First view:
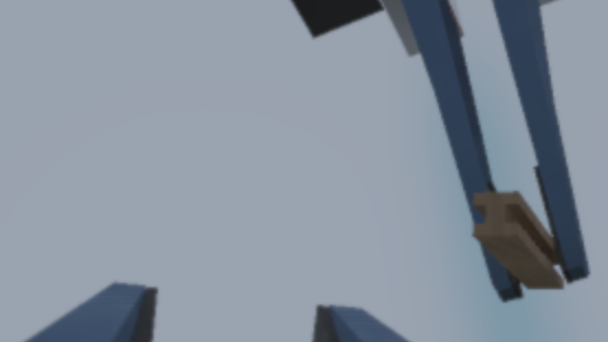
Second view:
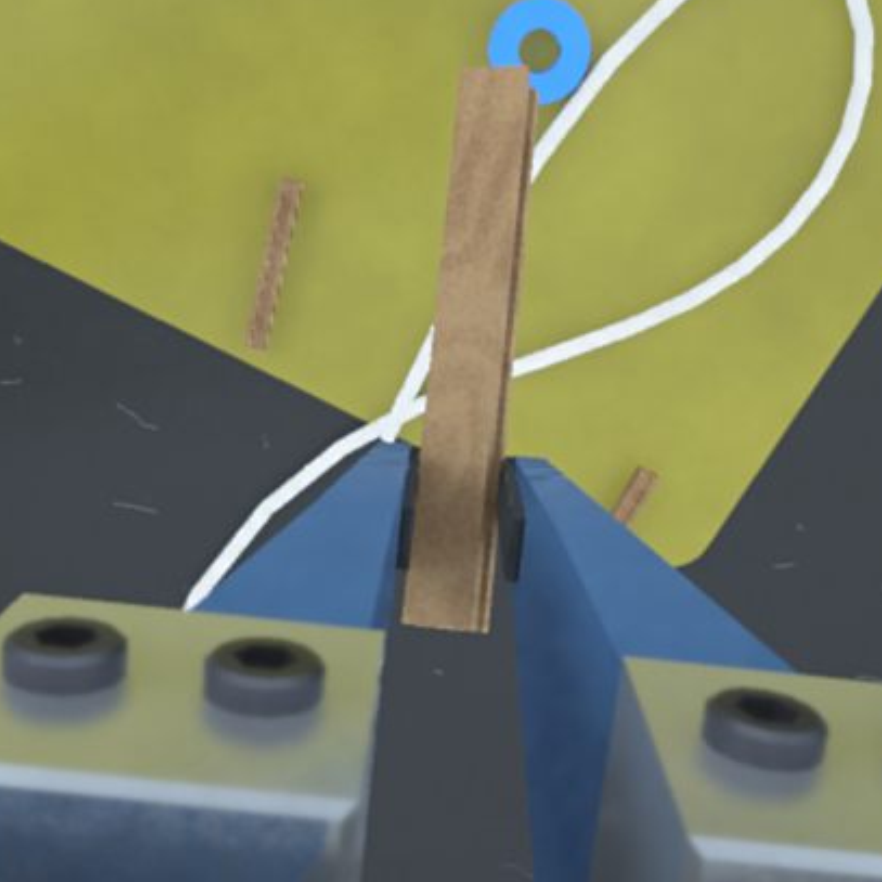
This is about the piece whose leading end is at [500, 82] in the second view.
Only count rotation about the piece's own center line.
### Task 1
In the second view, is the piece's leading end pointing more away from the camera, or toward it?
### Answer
Away

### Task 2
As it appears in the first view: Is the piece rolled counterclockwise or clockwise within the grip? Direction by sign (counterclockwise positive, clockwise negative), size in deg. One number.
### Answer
-17
